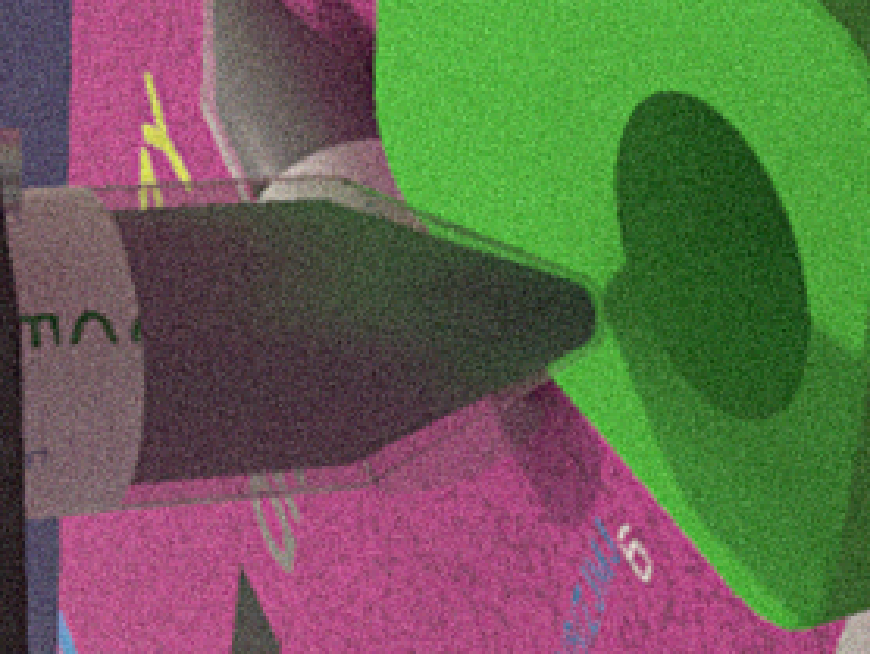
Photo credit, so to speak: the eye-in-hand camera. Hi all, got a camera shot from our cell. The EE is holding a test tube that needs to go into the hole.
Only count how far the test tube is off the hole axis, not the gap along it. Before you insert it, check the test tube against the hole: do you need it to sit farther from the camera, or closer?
Closer
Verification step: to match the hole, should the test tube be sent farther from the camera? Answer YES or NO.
NO
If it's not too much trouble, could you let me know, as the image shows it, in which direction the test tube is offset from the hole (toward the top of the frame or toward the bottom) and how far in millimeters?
Toward the bottom of the frame, 2.0 mm
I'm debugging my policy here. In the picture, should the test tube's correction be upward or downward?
Upward
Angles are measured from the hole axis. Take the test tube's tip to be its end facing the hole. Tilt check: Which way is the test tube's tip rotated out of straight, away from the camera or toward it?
The tip is rotated 6° away from the camera.
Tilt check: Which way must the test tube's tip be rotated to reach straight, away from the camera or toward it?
The tip must be rotated 6° toward the camera.
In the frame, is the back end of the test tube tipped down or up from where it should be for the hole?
up
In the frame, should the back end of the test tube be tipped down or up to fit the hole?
down
